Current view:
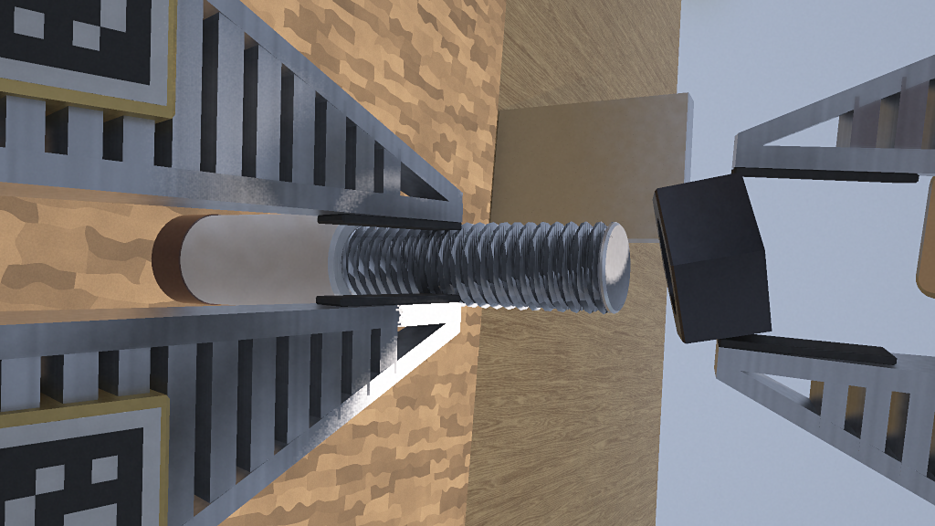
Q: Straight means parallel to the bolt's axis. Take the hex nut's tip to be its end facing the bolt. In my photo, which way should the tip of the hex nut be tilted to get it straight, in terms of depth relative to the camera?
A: Away from the camera
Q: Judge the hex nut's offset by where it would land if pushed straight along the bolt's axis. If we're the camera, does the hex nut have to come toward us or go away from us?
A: toward us
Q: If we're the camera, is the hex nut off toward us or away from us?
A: away from us
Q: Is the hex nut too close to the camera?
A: No.
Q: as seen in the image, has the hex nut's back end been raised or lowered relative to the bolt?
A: it's been raised.
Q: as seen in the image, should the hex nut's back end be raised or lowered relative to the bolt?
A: it should be lowered.
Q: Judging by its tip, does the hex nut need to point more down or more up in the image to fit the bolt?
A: up
